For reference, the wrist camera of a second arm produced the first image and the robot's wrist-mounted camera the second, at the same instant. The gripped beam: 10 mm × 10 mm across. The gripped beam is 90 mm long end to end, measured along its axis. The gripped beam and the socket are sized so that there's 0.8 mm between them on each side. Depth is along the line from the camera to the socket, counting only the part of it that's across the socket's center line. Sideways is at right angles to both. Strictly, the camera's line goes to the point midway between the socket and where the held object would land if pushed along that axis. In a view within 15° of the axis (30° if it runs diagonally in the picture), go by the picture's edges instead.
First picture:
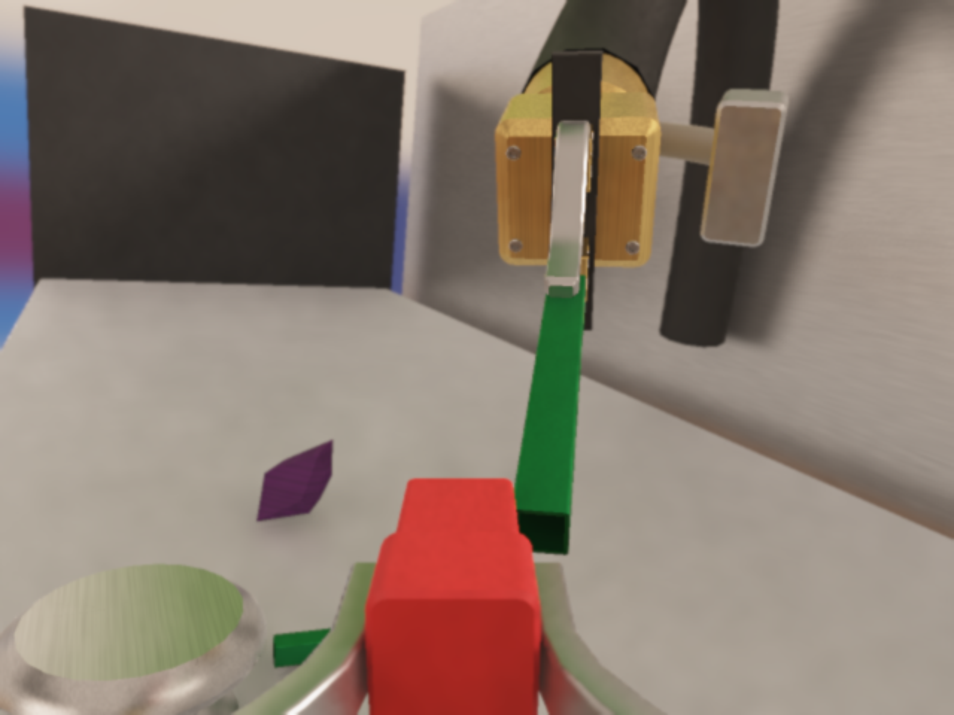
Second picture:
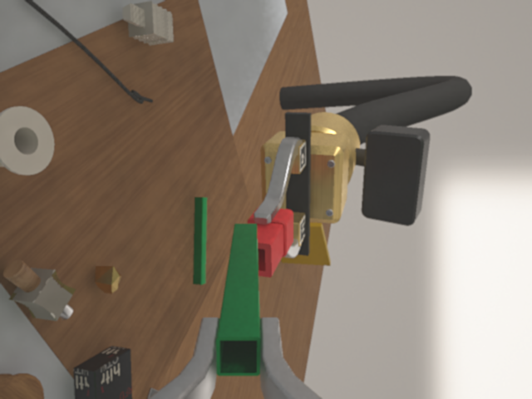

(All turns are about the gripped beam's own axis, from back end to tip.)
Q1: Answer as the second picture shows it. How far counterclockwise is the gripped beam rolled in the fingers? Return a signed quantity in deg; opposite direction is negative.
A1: 0.0
